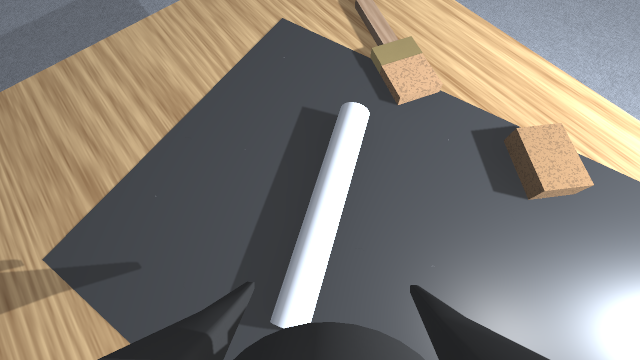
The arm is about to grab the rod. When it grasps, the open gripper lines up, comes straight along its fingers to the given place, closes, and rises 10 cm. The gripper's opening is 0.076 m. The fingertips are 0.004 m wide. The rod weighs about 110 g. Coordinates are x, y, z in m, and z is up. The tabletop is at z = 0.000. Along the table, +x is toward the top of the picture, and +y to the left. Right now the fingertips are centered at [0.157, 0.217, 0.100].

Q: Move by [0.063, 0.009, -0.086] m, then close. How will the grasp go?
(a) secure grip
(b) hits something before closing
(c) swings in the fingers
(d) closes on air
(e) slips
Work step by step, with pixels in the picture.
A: Open fingertips: [274, 213] and [364, 214]
Their height above the table: 0.013 m
Way in: clear.
The fingers overlap it by 0.019 m from their tips.
Width at the pads: 0.030 m
Once gripped, the pads press on it about 15° from head-on.
Weight: about 110 g
Center of mass: [326, 204]
The pads can hold that.
Answer: a

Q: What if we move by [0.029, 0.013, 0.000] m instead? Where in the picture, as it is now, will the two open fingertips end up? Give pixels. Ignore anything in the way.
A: [235, 228] and [379, 230]

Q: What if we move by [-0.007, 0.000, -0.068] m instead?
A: [276, 301] and [386, 304]

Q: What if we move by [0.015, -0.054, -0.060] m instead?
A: [354, 268] and [465, 270]
